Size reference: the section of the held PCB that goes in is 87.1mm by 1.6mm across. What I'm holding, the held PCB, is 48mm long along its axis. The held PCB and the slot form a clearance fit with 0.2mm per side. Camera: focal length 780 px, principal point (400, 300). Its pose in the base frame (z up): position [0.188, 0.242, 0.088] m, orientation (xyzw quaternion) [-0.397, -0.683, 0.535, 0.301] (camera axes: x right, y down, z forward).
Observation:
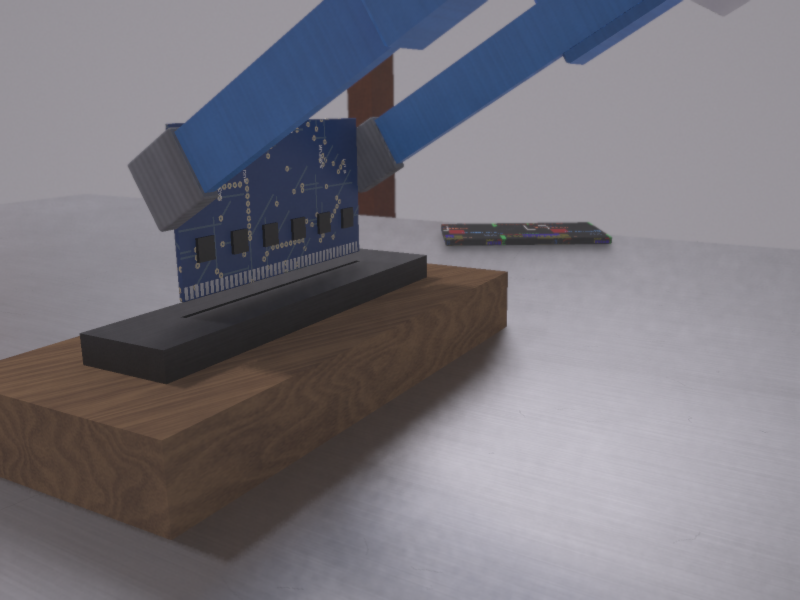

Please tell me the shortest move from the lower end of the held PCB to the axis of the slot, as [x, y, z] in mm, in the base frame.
[0.0, 0.1, 0.0]
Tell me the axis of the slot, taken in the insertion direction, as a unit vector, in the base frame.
[0.00, 0.00, -1.00]
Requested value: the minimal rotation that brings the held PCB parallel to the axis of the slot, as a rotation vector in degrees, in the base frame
[0, 0, 0]
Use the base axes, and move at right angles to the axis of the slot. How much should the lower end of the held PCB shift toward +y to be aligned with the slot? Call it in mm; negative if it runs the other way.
0.1
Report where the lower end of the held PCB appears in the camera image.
(282, 273)
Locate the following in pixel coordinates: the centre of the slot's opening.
(283, 285)
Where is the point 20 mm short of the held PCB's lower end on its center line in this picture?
(279, 210)
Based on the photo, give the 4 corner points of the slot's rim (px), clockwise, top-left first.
(185, 315), (353, 261), (357, 261), (190, 316)
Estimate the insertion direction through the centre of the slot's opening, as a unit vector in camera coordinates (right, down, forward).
[0.01, 0.97, 0.25]
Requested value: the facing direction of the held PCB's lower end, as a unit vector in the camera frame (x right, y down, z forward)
[0.01, 0.97, 0.24]
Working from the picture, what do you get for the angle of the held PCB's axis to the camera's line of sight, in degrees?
78°
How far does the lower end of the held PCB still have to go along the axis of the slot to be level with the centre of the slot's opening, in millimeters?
3.9 mm
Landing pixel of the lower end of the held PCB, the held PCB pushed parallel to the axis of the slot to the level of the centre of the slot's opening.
(283, 285)
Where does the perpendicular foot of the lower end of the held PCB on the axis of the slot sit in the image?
(282, 273)
